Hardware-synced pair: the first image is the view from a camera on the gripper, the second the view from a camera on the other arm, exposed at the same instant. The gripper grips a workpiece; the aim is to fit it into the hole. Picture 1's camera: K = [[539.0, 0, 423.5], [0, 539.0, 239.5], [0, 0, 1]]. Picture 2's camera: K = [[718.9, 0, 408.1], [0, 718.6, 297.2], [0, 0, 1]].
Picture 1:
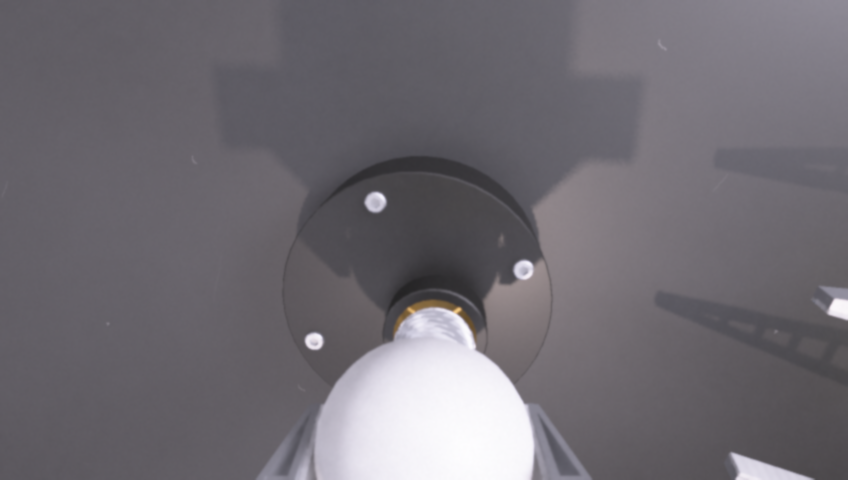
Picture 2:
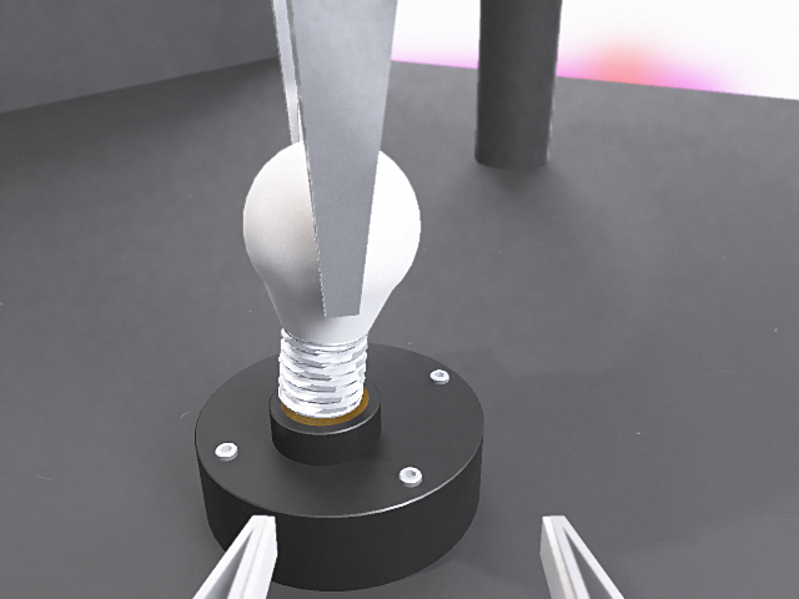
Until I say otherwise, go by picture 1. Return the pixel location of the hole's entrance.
(434, 337)
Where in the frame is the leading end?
(434, 343)
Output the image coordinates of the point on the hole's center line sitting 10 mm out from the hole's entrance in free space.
(432, 354)
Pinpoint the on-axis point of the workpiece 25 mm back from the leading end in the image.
(430, 380)
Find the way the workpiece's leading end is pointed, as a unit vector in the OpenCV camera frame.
[0.06, -0.22, 0.97]
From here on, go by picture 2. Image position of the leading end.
(320, 395)
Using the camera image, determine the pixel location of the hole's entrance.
(325, 399)
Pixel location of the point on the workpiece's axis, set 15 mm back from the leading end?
(323, 353)
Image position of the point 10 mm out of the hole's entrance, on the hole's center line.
(323, 371)
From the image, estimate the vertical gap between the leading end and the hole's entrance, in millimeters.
1.4 mm
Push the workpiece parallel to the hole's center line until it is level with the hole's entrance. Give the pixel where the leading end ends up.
(320, 399)
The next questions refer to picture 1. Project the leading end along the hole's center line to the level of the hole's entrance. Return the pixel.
(434, 341)
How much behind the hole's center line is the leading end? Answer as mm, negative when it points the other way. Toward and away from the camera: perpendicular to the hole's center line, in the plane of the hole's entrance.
1.3
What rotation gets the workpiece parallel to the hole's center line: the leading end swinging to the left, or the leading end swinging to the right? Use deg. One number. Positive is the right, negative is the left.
0
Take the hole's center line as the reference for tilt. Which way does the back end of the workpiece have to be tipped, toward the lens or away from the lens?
Away from the lens
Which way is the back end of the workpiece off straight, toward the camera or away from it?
Toward the camera, by 6°.
